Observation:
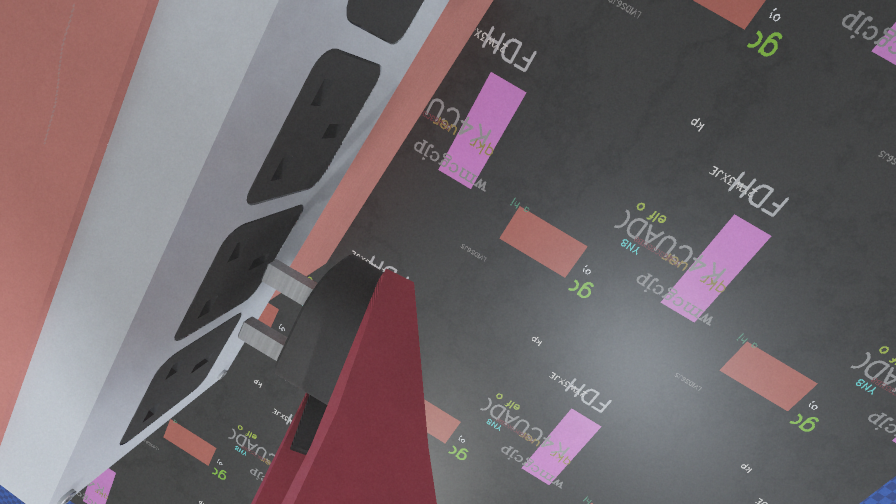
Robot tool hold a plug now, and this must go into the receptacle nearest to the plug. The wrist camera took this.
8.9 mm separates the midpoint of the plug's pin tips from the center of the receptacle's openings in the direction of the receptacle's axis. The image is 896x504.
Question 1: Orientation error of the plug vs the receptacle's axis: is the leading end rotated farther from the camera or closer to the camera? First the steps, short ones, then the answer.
If it were straight, the plug would be seen about 76° from end-on
It's seen about 73° from end-on
Its back end leans 76 - 73 = 3° closer to the camera, so its leading end points farther from the camera
Answer: Farther
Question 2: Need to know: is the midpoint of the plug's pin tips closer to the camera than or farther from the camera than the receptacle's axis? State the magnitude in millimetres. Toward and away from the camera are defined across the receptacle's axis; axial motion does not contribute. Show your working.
Leading end at [273, 286], receptacle at [244, 268]
Gap along the axis ≈ 8.9 mm
Pushed straight in, it lands at [251, 269]
Its miss has a component of 5.8 px farther from the camera
Scale that way ≈ 1.04 px/mm
Offset = 5.8 / 1.04 = 5.6 mm
Answer: Farther, 5.6 mm
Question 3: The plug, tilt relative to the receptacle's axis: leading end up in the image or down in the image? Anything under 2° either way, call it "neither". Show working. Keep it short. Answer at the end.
Leading end at [273, 286]
20 mm back along its center line: [327, 318]
If it were straight, that would be at [323, 324]
The difference has a component of 6.6 px up in the image
At about 3.3 px/mm, that's 6.6 / 3.3 = 2.0 mm
Its back end leans asin(2.0 / 20) = 6° that way, so its leading end points down in the image
Answer: Down
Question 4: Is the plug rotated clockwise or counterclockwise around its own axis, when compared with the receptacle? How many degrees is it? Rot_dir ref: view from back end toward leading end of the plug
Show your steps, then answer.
Across its leading end, its midline runs from [259, 320] to [289, 250]
Matched to the receptacle, that would run from [258, 320] to [289, 250]
So it's rolled about 0°
Answer: 0°
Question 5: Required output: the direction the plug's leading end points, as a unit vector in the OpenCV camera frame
[-0.86, -0.51, 0.01]
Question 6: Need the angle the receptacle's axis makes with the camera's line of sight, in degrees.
72°
